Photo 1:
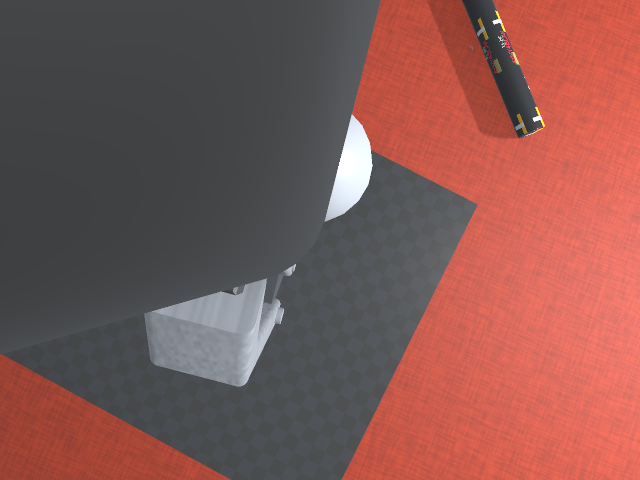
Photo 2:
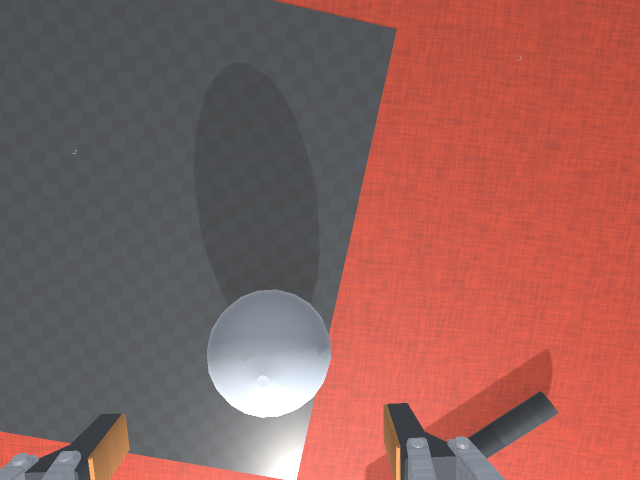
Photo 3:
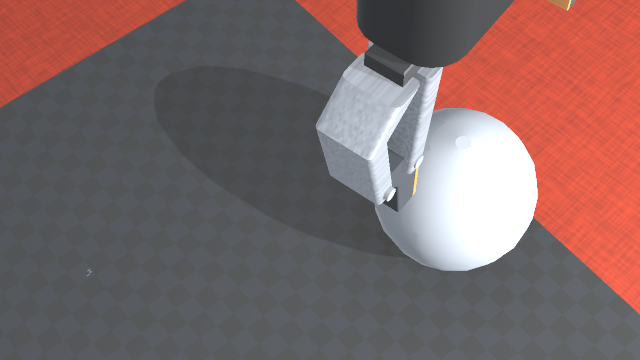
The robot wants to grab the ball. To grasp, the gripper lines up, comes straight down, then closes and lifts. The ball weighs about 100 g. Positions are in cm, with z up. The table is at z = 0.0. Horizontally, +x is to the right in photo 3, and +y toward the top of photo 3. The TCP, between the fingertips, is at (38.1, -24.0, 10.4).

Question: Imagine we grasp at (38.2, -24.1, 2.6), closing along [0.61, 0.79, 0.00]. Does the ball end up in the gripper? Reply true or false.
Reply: true
